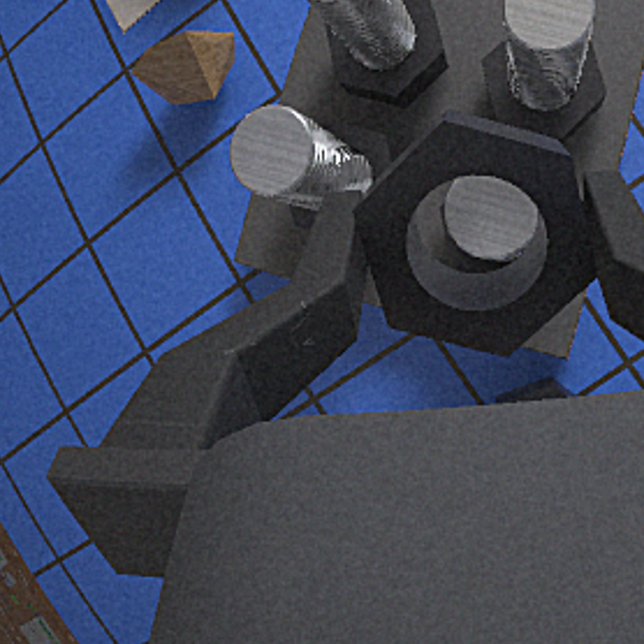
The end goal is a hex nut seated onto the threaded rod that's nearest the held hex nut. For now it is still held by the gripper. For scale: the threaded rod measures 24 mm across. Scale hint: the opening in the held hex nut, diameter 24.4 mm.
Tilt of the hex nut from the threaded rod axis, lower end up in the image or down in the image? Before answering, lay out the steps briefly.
Lower end at (476, 215)
20 mm back along its center line: (476, 244)
If it were straight, that would be at (467, 208)
The difference has a component of 35.8 px down in the image
At about 5.8 px/mm, that's 35.8 / 5.8 = 6.2 mm
Its rear end leans asin(6.2 / 20) = 18° that way, so its lower end points up in the image
Answer: up

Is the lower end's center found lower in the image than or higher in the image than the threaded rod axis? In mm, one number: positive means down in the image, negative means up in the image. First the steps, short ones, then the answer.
Lower end at (476, 215), threaded rod at (492, 210)
Gap along the axis ≈ 26.1 mm
Pushed straight on, it lands at (484, 223)
Its miss has a component of 13.2 px down in the image
Scale that way ≈ 4.23 px/mm
Offset = 13.2 / 4.23 = 3.1 mm
Answer: +3.1

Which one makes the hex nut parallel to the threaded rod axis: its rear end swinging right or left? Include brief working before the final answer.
Lower end at (476, 215)
20 mm back along its center line: (476, 244)
If it were straight, that would be at (467, 208)
The difference has a component of 8.8 px right
At about 5.79 px/mm, that's 8.8 / 5.79 = 1.5 mm
Its rear end leans asin(1.5 / 20) = 4° that way, so its lower end points left
Answer: left

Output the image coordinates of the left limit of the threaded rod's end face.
(446, 210)

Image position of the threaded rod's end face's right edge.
(538, 209)

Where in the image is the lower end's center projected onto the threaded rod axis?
(485, 200)
